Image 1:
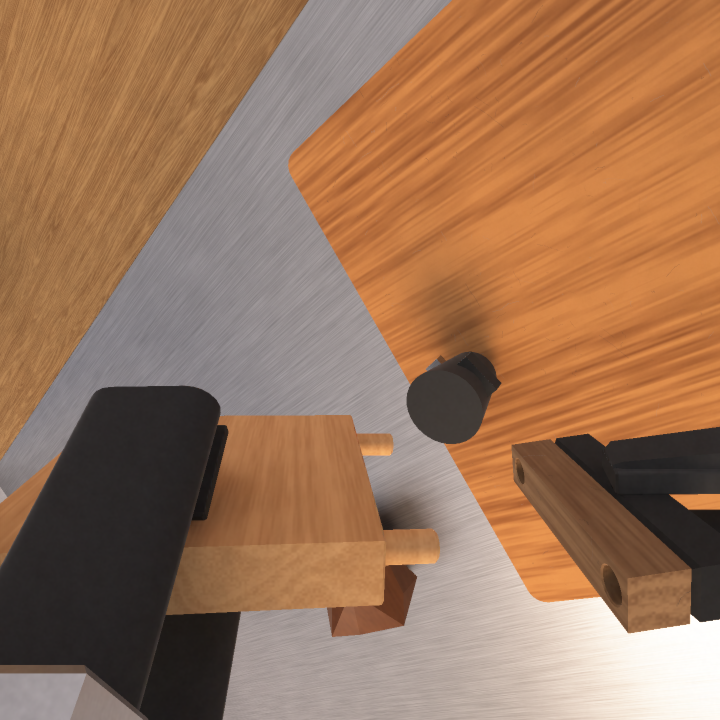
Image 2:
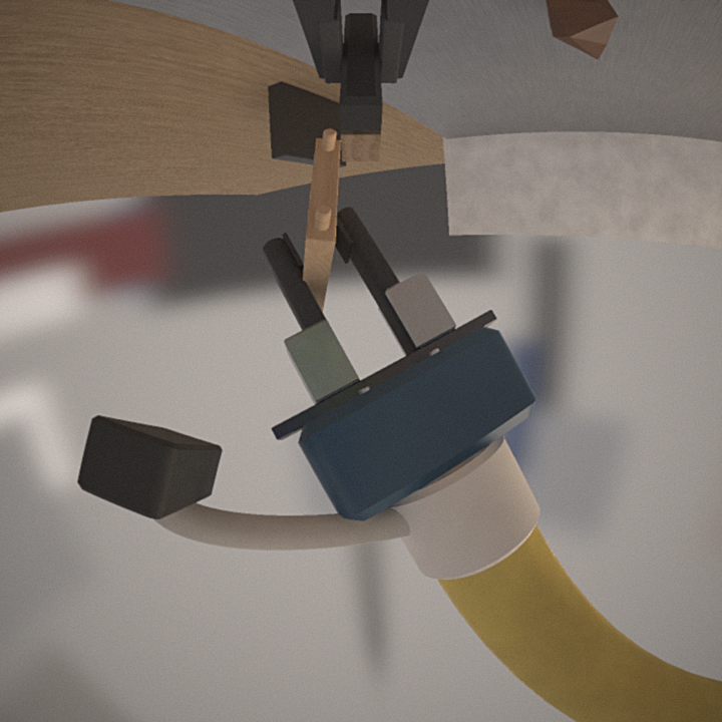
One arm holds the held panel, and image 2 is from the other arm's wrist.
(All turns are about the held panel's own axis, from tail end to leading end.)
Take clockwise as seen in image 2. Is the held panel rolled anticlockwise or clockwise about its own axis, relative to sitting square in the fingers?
Clockwise
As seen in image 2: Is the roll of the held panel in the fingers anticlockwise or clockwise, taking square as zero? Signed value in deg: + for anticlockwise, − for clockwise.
-30
